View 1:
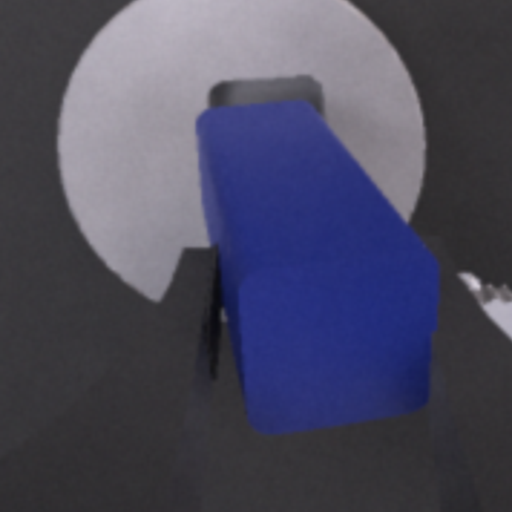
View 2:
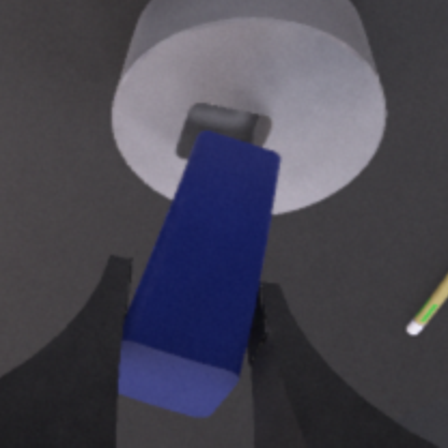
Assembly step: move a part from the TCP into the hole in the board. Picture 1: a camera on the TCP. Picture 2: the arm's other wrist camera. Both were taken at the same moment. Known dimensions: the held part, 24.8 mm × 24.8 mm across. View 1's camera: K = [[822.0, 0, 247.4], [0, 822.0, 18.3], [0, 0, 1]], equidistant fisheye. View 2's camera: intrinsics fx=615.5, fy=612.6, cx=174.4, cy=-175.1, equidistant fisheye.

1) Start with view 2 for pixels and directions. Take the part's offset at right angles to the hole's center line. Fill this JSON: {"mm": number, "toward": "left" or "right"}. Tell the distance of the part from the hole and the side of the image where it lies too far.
{"mm": 2.3, "toward": "right"}
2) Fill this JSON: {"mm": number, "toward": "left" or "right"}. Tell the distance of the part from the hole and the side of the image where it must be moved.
{"mm": 2.3, "toward": "left"}
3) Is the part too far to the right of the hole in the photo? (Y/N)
Y
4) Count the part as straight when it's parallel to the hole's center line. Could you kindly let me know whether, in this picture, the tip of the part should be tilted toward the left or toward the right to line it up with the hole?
The tip should be tilted toward the left.
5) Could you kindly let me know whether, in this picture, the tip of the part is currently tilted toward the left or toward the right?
The tip is tilted toward the right.
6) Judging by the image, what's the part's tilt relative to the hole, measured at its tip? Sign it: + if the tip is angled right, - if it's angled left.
8°
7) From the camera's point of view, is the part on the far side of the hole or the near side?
The near side
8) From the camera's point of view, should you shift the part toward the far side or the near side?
The far side
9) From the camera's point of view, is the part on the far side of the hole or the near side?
The near side
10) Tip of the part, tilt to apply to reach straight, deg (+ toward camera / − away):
6°
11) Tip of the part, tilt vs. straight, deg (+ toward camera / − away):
-6°
